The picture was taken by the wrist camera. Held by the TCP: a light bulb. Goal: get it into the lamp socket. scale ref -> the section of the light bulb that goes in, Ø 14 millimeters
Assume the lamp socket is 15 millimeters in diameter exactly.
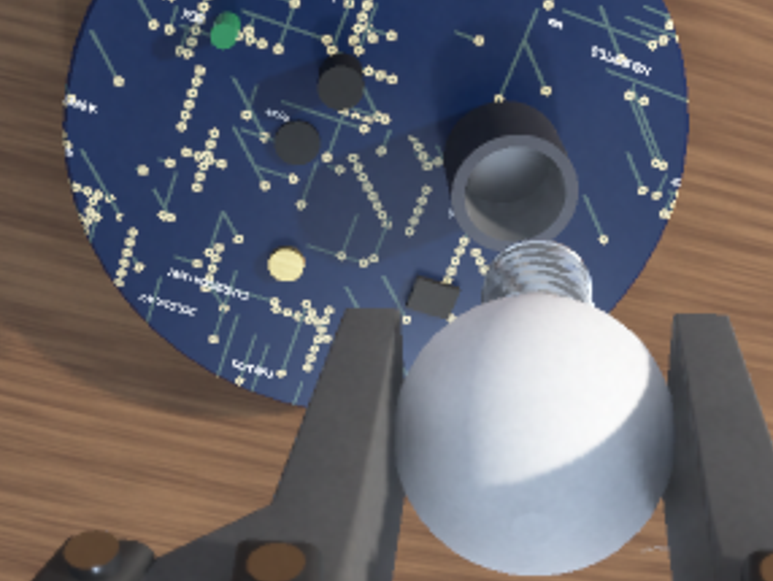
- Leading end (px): (537, 283)
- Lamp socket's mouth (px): (515, 194)
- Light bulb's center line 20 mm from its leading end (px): (535, 373)
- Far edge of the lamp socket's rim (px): (529, 238)
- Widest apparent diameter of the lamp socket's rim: 103 px
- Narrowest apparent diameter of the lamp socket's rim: 93 px
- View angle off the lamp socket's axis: 25°
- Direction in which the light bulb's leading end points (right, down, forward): [0.00, -0.46, 0.89]
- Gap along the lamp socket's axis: 25.0 mm
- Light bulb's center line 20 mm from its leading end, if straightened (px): (563, 365)
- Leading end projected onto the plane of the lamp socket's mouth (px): (511, 204)

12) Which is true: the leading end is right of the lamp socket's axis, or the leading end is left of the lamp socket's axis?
Left

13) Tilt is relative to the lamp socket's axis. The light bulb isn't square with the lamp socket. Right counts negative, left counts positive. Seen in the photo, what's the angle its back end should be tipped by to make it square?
-9°

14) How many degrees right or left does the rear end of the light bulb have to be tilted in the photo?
9° right.
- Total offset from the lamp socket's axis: 1.6 mm
